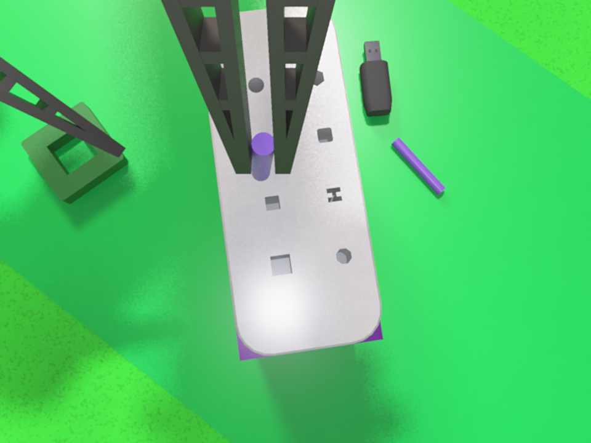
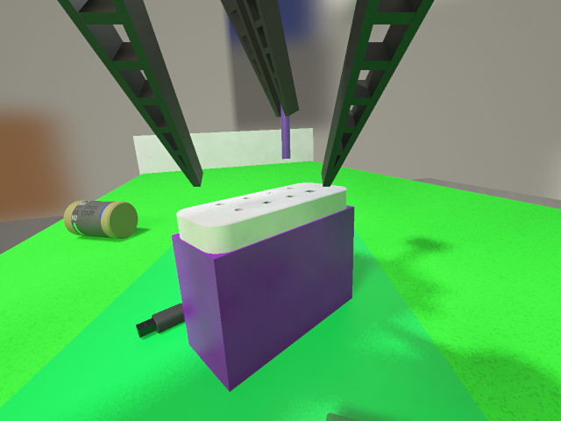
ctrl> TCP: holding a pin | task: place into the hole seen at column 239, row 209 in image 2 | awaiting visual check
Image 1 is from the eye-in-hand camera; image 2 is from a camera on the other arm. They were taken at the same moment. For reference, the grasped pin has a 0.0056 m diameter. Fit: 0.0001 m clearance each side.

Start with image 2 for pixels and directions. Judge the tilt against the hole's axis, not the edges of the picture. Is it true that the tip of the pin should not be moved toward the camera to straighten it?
Yes
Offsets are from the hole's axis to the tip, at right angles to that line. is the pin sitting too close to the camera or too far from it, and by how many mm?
too far from the camera, 22.3 mm
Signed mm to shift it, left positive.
31.2 mm
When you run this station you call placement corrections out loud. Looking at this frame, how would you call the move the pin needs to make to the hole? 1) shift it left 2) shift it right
1
